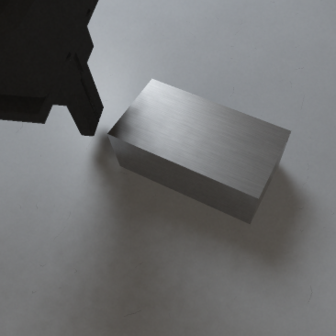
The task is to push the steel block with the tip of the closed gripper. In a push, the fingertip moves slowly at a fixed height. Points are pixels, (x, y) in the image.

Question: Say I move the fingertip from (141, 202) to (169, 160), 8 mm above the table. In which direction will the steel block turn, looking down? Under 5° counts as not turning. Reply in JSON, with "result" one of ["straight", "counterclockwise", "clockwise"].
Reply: {"result": "clockwise"}
